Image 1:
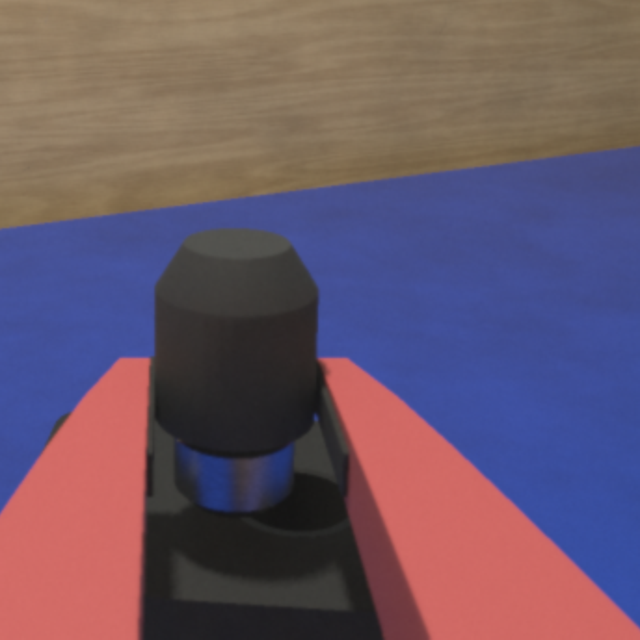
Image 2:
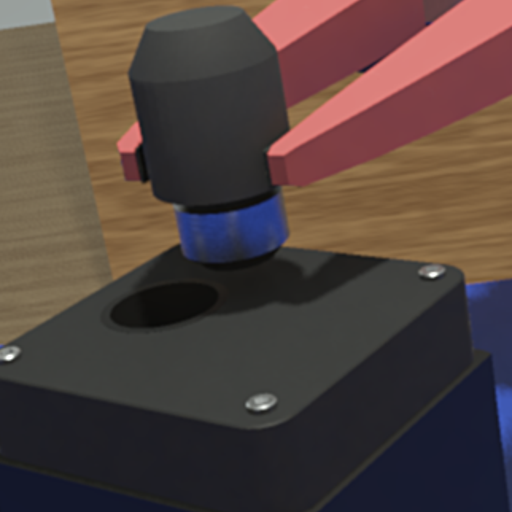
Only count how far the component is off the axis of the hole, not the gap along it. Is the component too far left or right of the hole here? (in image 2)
right

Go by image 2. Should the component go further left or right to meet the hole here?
left

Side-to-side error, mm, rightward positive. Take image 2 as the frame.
14.1 mm
